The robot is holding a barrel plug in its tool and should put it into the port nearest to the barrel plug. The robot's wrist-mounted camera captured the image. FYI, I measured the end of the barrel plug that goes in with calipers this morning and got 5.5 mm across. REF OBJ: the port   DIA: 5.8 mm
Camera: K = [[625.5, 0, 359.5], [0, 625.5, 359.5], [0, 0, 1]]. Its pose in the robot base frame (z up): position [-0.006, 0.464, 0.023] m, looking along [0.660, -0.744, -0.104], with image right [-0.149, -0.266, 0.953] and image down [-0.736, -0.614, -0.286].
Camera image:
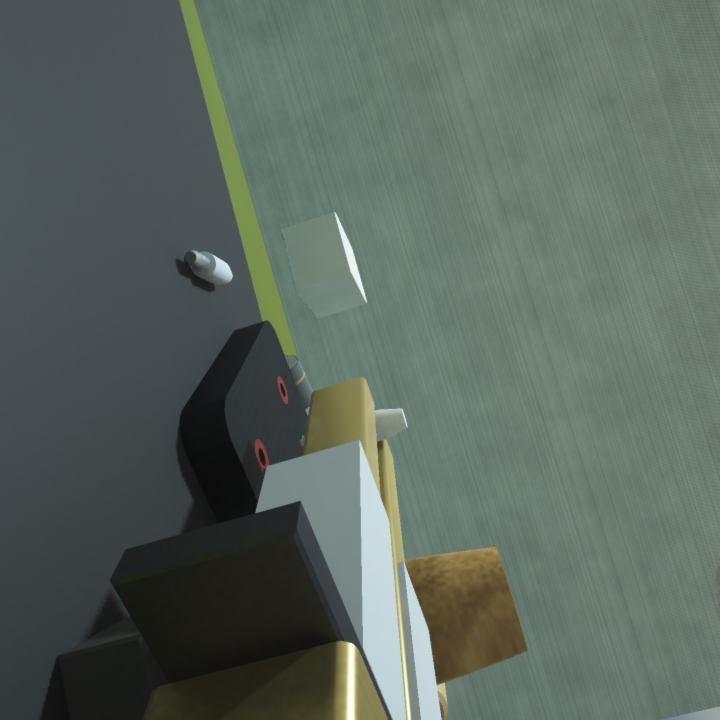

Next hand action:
Move the barrel plug 1 mm toward the top of the picture and 4 mm to the near side. Then slide it straight in.
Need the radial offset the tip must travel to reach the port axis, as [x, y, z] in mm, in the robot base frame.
[-1.7, 3.4, 0.0]
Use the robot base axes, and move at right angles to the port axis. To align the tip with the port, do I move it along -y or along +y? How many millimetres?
3 mm +y
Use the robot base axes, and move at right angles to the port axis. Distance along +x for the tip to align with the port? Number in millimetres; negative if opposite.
-2
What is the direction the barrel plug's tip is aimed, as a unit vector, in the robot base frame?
[0.00, 0.00, -1.00]
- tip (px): [301, 447]
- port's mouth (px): [262, 457]
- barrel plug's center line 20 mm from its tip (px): [363, 430]
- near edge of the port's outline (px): [259, 457]
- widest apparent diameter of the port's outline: 19 px
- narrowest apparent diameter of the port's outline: 6 px
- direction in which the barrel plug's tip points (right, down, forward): [-0.95, 0.29, 0.10]
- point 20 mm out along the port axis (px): [324, 439]
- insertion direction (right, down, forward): [-0.95, 0.29, 0.10]
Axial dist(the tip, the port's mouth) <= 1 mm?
no
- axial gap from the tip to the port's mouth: 12 mm
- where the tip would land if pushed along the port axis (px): [266, 457]
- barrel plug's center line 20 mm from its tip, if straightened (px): [363, 430]
